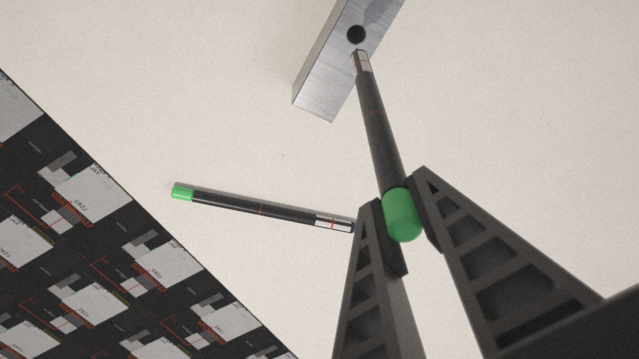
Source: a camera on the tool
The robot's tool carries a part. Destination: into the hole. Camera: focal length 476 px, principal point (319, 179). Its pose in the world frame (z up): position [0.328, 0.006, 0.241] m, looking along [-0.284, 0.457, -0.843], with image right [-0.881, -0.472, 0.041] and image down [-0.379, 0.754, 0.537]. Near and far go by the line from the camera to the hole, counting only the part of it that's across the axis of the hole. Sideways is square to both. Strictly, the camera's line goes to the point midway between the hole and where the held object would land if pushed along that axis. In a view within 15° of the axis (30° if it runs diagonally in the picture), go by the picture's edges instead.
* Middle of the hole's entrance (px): (356, 34)
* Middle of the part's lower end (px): (356, 48)
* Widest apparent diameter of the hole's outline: 19 px
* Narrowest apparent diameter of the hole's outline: 18 px
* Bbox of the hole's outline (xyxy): [347, 25, 365, 44]
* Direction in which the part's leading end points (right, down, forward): [-0.02, -0.54, 0.84]
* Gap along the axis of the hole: 12.8 mm
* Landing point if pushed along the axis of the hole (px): (353, 40)
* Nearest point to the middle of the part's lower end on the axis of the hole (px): (359, 43)
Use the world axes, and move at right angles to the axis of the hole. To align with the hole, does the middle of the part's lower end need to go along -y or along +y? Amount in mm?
-y, 2.7 mm
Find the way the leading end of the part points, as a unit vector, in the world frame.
[-0.02, -0.02, -1.00]
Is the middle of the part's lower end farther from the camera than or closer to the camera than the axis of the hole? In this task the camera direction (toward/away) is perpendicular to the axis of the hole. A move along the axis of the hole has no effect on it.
Farther
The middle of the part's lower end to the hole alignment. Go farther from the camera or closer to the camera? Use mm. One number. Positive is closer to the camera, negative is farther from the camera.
+1.7
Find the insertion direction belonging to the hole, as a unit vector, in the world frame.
[0.00, 0.00, -1.00]
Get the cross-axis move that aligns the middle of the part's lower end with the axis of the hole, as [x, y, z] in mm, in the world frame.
[0.0, -2.7, 0.0]
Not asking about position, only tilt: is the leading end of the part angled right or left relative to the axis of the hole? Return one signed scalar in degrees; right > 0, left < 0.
+1
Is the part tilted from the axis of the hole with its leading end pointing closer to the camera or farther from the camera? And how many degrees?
0 deg
